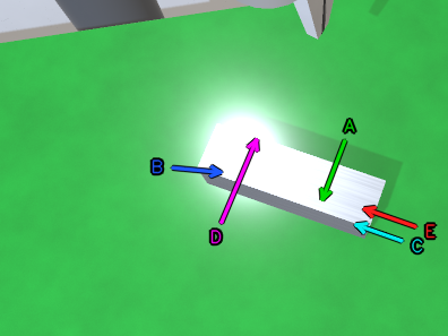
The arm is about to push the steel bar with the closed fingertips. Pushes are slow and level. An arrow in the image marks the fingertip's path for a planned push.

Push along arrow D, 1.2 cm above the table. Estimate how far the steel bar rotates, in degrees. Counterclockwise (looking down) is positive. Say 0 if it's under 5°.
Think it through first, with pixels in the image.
The push goes from [221, 222] to [256, 140].
In the image, it goes mostly up.
The center of mass is at [292, 182].
The push's line passes left of the center of mass.
Pushing up, left of the center of mass, turns it clockwise.
Answer: -40
